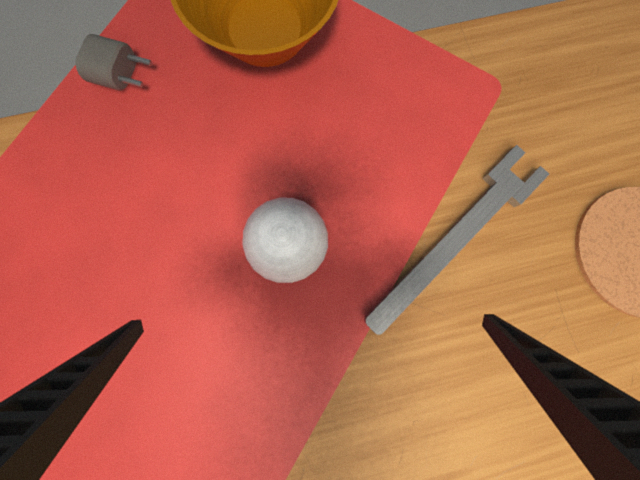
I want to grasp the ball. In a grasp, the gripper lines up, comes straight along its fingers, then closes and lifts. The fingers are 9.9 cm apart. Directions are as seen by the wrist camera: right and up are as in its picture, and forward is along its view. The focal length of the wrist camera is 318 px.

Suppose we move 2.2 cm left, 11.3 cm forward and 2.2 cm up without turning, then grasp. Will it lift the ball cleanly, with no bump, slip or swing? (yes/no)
yes

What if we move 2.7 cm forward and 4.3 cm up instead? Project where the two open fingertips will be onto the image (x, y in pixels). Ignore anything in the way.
(183, 191) and (446, 189)

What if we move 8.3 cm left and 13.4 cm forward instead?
(131, 274) and (271, 272)

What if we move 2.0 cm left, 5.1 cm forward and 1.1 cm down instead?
(161, 320) and (382, 316)
